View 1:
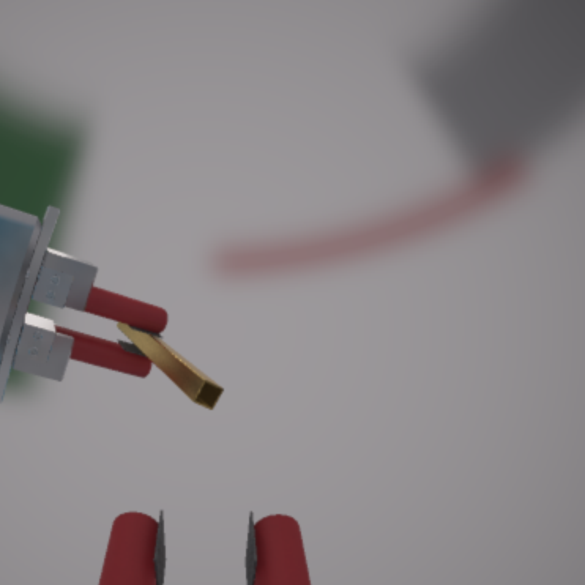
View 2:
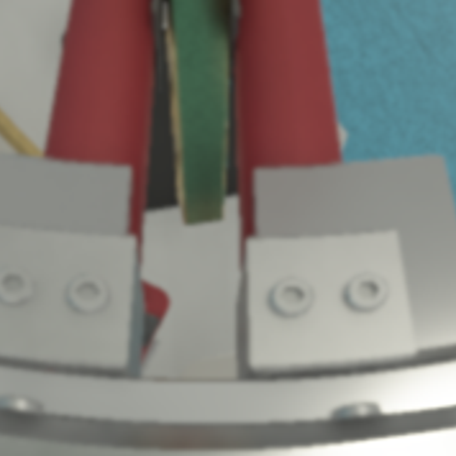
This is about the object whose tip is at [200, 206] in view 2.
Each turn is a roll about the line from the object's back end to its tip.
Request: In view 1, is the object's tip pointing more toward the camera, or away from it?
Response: Toward
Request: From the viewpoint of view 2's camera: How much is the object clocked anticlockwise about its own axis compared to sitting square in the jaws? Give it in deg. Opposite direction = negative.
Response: +10
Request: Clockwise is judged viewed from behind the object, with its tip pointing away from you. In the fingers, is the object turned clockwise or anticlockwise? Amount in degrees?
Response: Anticlockwise, 10°
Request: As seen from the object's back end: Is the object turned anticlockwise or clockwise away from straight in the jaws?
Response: Anticlockwise
